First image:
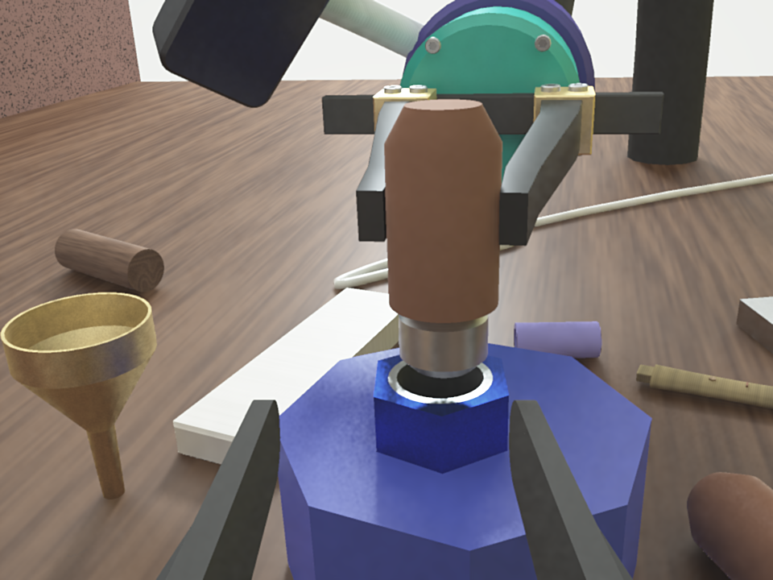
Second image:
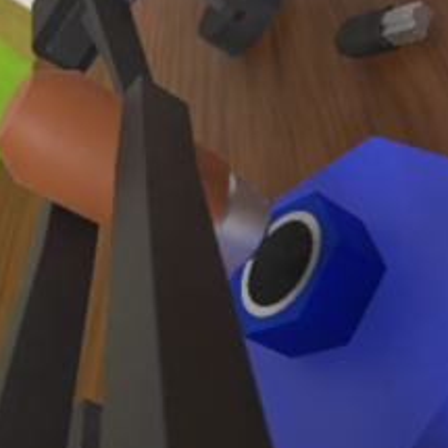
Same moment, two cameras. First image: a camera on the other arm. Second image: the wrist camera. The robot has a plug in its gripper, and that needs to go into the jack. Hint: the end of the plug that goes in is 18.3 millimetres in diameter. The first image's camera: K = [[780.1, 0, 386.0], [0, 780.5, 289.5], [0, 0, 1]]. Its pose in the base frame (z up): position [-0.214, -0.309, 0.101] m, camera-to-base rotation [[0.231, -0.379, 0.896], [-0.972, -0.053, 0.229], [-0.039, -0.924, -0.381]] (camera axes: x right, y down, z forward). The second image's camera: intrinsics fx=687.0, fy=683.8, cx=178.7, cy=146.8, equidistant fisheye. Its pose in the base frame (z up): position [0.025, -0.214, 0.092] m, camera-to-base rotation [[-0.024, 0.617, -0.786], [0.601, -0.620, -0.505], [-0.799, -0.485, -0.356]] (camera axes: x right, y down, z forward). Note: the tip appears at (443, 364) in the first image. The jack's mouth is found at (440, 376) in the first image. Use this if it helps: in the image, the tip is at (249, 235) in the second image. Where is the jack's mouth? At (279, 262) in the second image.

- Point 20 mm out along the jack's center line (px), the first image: (438, 292)
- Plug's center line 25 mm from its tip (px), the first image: (443, 249)
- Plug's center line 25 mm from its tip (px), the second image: (145, 180)
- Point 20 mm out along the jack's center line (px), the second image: (198, 218)
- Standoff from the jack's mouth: 0.0060 m
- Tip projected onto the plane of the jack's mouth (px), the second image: (271, 248)
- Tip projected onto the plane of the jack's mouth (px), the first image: (443, 389)
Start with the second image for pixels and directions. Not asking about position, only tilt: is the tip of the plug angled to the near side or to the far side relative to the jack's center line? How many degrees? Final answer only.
1.4° to the far side
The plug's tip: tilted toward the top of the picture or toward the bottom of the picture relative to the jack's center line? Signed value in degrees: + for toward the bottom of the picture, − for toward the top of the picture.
-1.3
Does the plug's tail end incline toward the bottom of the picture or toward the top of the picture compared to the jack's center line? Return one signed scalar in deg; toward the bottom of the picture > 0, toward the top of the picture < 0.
1.3
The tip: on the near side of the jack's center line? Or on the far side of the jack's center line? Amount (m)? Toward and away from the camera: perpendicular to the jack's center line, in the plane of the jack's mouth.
0.0052 m to the far side
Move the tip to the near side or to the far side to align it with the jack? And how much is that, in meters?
0.0052 m to the near side
